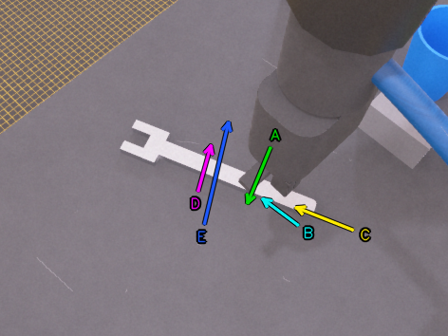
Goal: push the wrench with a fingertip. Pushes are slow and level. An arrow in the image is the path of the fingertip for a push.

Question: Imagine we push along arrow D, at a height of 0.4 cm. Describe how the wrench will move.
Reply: It slides, and turns clockwise by about 20° (seen from above).
